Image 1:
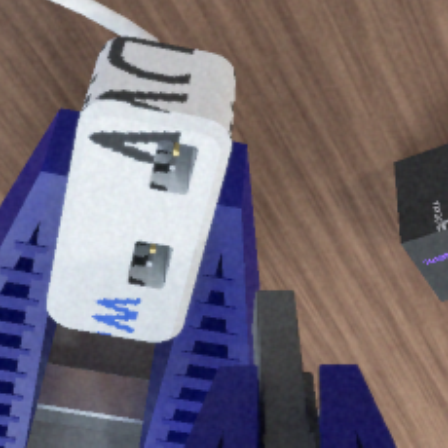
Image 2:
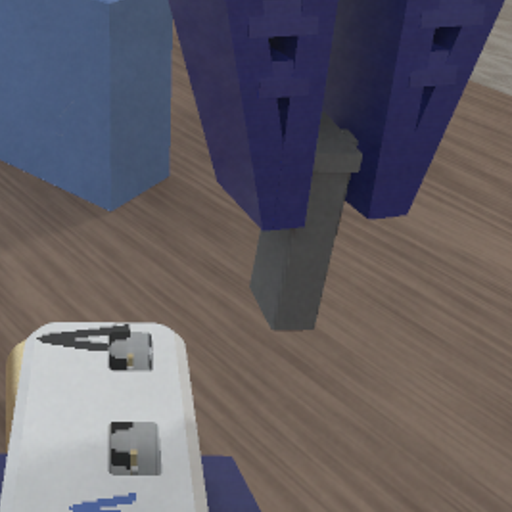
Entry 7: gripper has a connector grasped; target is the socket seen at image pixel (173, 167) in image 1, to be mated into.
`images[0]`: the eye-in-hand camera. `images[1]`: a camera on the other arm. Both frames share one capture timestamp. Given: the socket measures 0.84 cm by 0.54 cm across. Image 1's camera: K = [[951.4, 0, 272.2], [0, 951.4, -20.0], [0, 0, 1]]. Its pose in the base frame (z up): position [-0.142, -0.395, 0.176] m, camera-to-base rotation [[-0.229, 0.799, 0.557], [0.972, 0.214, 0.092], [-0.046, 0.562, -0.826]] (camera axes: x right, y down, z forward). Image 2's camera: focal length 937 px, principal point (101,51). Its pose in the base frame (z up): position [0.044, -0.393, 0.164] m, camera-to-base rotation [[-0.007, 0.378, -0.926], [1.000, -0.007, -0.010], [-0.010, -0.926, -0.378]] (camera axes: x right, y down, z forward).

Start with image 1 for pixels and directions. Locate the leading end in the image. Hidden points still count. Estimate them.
(273,308)
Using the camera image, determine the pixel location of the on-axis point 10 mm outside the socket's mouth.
(165,219)
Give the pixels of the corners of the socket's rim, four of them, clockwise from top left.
(158,139), (199,147), (186,195), (147,188)
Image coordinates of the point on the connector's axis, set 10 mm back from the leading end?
(279,379)
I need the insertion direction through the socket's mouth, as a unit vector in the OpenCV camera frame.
[0.00, -0.46, 0.89]
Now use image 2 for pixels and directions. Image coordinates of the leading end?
(280,308)
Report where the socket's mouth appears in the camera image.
(130,350)
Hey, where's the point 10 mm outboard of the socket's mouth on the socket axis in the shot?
(131,277)
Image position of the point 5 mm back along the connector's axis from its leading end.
(288,270)
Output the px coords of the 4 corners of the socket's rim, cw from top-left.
(108,331), (151,332), (154,371), (108,370)
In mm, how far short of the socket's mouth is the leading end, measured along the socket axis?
11.7 mm
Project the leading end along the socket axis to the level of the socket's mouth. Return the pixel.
(274,401)
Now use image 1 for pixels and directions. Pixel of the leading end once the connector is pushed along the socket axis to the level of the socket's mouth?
(273,243)
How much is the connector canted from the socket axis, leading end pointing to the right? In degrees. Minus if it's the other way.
-5
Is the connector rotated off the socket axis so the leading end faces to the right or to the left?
left
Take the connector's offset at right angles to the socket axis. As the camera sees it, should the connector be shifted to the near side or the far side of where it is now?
the near side
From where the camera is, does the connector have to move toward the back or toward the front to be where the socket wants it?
front
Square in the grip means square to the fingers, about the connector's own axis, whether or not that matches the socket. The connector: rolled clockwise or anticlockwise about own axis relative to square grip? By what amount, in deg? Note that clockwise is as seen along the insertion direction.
5 deg clockwise
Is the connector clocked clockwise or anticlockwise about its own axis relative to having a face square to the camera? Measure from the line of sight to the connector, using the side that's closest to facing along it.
clockwise
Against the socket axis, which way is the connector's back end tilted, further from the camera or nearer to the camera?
further
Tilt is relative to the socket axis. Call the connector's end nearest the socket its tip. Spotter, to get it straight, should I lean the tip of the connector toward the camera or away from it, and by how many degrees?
Away from the camera, 7°
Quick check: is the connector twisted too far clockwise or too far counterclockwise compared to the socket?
counterclockwise
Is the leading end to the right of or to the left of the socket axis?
right
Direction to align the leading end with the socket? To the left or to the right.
left
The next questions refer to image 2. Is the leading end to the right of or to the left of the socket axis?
right
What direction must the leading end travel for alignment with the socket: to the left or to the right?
left
